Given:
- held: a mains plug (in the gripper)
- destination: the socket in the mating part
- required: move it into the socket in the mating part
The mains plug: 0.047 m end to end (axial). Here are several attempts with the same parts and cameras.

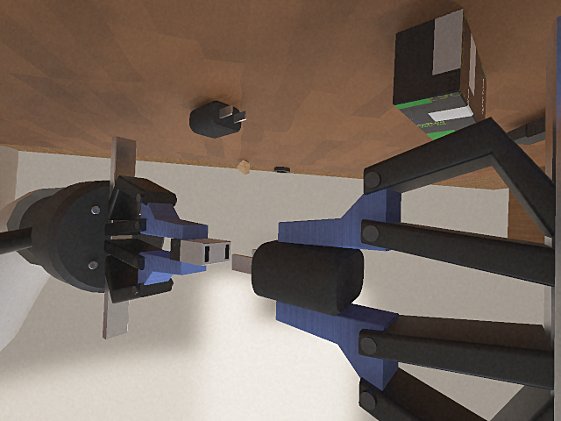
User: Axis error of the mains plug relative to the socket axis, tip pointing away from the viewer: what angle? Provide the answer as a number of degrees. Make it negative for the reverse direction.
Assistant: -2
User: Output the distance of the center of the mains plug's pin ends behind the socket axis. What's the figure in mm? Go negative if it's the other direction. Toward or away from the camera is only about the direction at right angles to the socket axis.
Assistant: -5
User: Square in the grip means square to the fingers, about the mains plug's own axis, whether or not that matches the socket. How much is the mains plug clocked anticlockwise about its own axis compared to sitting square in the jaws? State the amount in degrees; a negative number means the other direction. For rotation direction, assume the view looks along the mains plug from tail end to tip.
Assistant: 4
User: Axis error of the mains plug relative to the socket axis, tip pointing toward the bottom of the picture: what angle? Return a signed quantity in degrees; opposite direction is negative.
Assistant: -1
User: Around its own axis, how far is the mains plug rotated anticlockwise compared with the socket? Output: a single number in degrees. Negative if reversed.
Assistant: 4
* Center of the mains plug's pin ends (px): (242, 258)
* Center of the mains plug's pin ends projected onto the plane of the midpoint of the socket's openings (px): (209, 253)
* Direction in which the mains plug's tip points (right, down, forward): [-0.84, -0.06, 0.55]

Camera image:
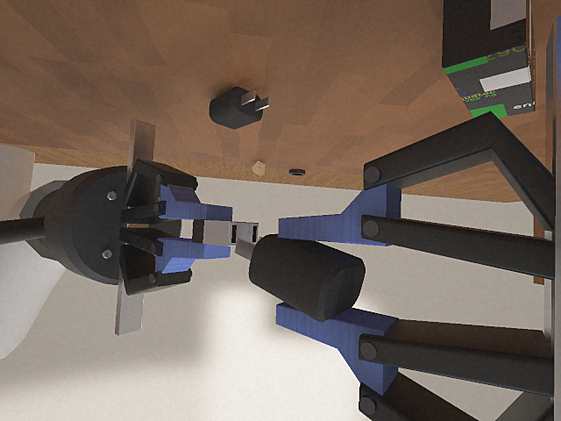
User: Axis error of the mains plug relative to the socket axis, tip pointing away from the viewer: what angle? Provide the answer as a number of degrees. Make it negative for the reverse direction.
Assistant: 0
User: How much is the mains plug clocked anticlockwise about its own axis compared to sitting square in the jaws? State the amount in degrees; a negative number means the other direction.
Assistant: 0
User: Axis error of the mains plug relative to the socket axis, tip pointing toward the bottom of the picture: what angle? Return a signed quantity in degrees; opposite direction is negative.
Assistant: -14
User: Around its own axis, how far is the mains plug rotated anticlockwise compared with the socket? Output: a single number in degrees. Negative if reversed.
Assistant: 2
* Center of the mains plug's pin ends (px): (247, 244)
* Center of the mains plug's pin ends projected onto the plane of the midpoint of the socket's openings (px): (244, 243)
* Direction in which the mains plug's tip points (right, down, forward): [-0.75, -0.25, 0.61]

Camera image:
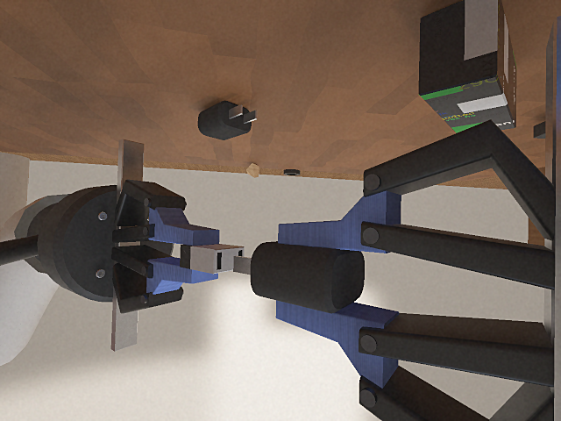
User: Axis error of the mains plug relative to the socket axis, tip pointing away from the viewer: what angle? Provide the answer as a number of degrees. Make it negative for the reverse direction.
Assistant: 0
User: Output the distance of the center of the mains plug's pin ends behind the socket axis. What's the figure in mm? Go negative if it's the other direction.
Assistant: 0
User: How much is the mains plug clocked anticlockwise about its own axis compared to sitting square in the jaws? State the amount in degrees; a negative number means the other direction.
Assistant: 0
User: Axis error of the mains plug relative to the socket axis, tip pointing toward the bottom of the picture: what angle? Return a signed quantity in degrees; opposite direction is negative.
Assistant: 0
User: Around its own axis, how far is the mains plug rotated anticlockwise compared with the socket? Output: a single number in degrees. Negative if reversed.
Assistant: 0
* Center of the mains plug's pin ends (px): (245, 261)
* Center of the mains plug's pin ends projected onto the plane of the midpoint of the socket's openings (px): (230, 259)
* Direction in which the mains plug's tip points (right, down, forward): [-0.80, -0.01, 0.60]

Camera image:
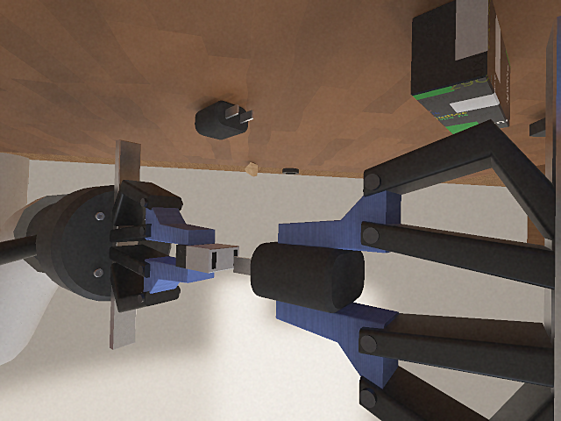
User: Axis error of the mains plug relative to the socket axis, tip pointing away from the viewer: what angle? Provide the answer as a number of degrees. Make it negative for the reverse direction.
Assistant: 0
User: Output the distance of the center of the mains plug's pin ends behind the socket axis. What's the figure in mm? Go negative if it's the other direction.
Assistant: 0
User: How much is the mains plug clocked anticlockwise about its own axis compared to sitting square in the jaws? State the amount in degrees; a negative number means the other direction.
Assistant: 0
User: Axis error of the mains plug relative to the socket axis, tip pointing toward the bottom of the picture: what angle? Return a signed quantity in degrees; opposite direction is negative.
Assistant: 1
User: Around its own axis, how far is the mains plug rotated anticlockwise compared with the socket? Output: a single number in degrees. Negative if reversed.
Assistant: 0
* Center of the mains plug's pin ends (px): (244, 262)
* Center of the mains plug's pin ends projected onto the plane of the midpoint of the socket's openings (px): (225, 259)
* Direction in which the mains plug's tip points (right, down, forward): [-0.80, 0.00, 0.60]

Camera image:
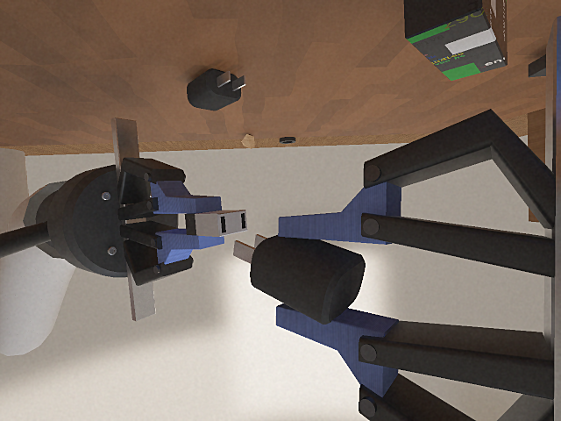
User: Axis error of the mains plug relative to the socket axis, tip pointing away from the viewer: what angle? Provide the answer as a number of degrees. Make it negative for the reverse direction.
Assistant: -4
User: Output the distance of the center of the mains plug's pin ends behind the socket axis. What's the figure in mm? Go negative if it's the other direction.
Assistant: -5
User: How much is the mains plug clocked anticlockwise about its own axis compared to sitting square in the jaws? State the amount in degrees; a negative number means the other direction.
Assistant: 9
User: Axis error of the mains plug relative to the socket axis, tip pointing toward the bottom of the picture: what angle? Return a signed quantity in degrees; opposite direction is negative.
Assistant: -15
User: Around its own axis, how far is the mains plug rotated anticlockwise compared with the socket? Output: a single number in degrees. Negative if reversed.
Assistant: 2
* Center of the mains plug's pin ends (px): (245, 244)
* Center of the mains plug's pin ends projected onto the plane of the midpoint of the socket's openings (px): (225, 242)
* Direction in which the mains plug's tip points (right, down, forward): [-0.79, -0.26, 0.55]

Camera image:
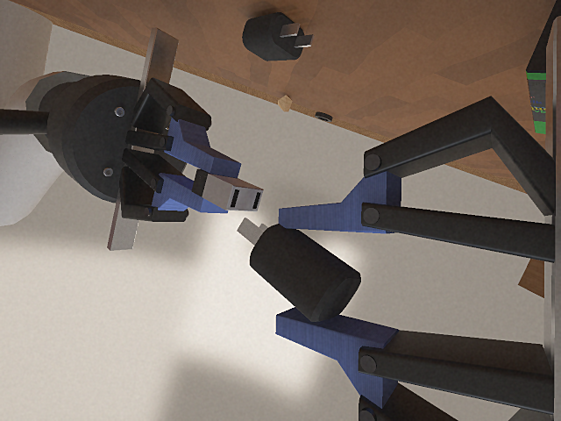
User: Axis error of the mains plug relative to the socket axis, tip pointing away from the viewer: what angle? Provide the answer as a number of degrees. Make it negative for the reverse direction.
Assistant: -4
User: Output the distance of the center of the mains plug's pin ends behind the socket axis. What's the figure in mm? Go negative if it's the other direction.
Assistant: 7
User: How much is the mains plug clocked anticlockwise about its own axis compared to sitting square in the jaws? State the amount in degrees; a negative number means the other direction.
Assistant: -12
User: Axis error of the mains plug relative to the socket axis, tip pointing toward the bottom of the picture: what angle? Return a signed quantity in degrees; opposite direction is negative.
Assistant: -8
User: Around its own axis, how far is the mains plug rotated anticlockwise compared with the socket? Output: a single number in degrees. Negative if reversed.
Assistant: -13
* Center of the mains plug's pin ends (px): (250, 226)
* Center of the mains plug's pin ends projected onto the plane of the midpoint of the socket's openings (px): (245, 224)
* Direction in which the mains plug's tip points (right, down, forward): [-0.70, -0.48, 0.52]

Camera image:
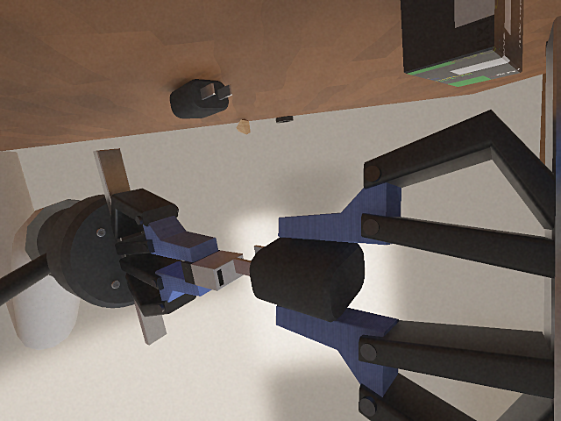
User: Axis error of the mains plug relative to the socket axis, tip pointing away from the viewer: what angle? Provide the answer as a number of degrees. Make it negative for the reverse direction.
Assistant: -1
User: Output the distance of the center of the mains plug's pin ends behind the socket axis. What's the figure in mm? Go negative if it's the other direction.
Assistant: -3
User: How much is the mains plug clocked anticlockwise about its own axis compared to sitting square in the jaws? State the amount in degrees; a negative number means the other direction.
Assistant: 20
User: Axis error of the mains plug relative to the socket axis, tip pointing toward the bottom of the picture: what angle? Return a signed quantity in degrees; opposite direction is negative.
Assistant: -2
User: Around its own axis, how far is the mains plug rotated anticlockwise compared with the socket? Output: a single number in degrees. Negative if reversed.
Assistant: 3
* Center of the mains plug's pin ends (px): (245, 258)
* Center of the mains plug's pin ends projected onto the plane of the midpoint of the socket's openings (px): (229, 255)
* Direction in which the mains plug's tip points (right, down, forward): [-0.79, -0.06, 0.61]
